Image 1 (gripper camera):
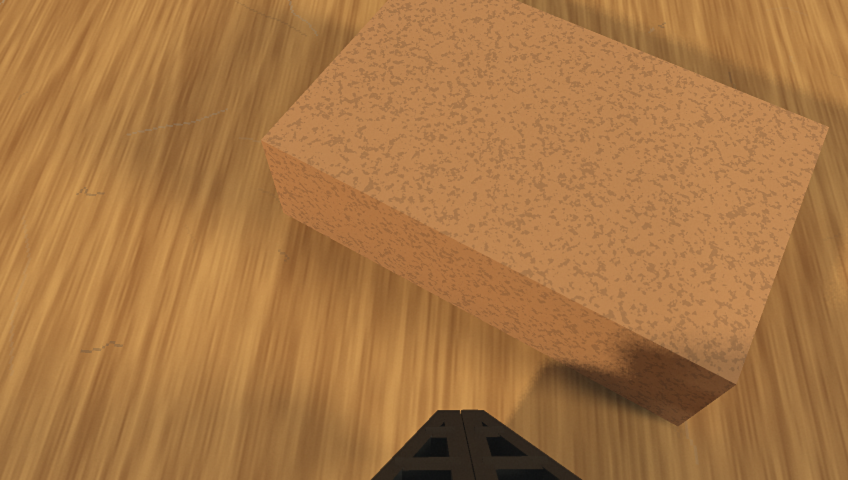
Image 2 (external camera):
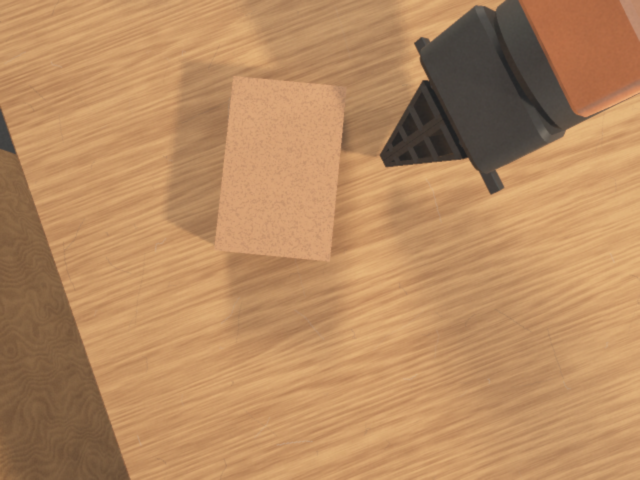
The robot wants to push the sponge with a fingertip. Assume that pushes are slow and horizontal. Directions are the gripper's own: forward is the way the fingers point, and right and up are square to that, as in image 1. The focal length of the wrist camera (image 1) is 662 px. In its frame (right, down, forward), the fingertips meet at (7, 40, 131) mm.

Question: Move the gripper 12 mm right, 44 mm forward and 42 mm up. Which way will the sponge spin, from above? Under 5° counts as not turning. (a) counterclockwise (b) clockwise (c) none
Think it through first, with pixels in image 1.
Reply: The push goes from (459, 444) to (498, 188).
In image 1, it goes mostly up.
The center of mass is at (538, 172).
The push's line passes left of the center of mass.
Pushing up, left of the center of mass, turns it clockwise.
Answer: b
